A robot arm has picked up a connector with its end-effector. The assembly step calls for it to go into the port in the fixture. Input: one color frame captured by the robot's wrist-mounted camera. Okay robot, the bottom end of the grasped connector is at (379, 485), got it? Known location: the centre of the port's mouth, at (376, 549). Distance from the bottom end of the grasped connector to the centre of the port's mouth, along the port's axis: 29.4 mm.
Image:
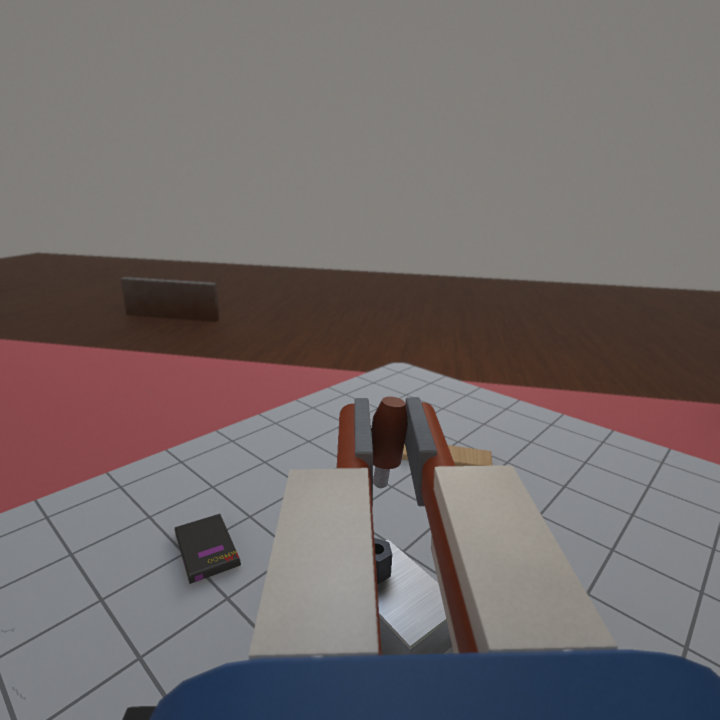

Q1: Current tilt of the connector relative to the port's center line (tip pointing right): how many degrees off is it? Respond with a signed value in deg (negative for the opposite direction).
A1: -5.5
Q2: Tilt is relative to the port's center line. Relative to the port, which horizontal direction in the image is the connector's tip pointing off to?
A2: Left
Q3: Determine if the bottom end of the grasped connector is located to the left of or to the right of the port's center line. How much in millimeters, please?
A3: 0 mm
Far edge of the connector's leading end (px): (380, 482)
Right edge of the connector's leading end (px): (385, 485)
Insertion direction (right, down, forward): [-0.03, 0.94, 0.35]
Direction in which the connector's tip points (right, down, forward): [-0.12, 0.93, 0.35]
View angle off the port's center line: 47.7 degrees
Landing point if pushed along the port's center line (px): (376, 549)
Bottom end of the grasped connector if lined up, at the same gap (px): (379, 484)
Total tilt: 5.5 degrees
